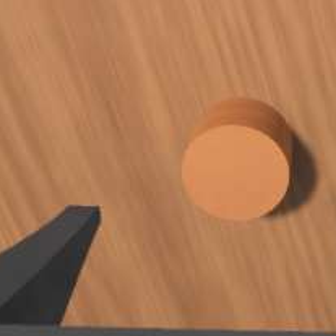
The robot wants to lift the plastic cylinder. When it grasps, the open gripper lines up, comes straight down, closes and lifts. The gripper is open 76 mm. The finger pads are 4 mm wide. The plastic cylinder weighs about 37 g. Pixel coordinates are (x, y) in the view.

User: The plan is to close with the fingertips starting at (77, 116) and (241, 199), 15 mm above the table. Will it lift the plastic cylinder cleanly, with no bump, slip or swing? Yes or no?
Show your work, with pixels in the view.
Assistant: Way in: a finger hits the plastic cylinder at (236, 219).
Answer: No
